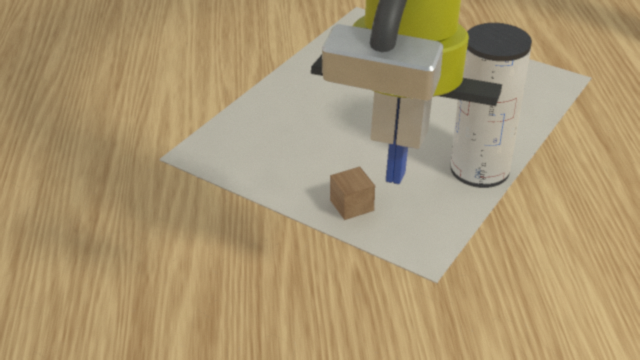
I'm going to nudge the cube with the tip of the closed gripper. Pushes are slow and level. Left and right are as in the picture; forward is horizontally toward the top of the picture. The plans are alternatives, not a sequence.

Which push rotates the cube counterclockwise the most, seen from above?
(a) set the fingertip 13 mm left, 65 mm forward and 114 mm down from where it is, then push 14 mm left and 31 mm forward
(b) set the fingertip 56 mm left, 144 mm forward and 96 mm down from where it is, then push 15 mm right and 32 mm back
(b)
